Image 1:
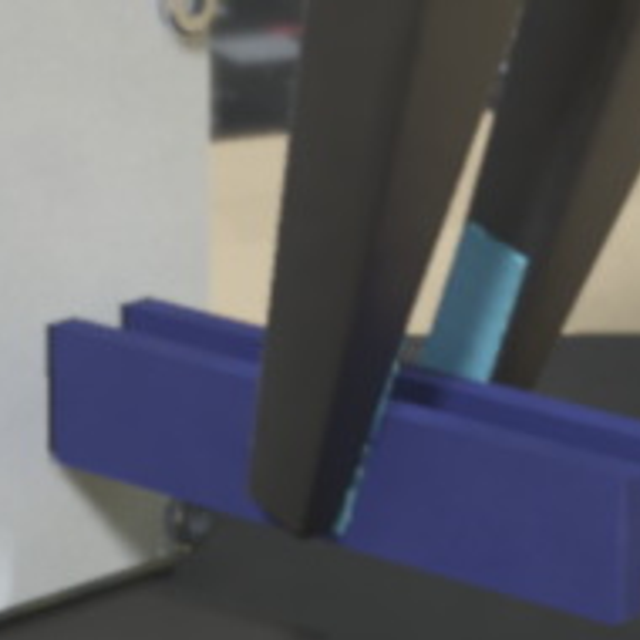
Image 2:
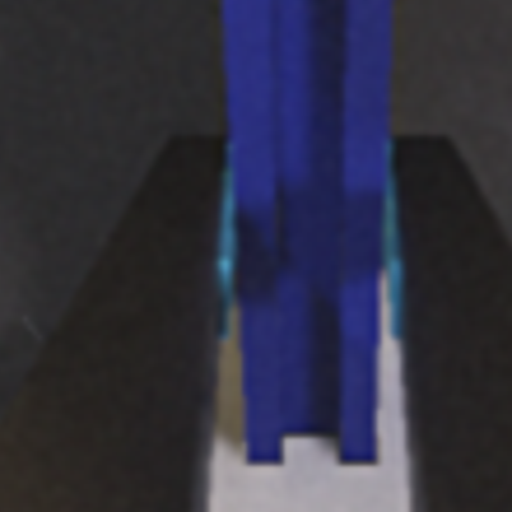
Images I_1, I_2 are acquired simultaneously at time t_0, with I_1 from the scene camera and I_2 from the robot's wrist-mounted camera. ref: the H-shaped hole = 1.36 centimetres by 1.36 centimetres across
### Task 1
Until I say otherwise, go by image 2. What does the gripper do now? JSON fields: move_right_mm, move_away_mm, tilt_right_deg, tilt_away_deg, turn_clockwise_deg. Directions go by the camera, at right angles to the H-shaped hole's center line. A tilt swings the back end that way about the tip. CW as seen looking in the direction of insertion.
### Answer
{"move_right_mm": 0.0, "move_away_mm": 0.3, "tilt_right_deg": 0, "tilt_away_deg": 0, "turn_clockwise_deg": 0}
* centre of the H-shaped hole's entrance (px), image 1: (100, 381)
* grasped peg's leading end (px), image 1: (101, 378)
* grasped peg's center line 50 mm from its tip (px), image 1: (511, 490)
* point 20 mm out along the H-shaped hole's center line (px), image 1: (256, 424)
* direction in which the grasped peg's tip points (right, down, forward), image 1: [-0.74, -0.25, 0.62]
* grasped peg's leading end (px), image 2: (311, 412)
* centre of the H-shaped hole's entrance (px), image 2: (311, 411)
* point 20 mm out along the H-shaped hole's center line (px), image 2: (311, 287)
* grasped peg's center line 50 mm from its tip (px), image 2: (308, 62)
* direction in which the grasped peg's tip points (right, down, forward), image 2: [0.01, 0.70, 0.71]
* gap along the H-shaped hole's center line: 0.2 mm
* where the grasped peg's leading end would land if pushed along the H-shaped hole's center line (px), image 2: (311, 413)
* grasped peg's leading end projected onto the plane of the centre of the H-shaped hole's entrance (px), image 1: (99, 378)
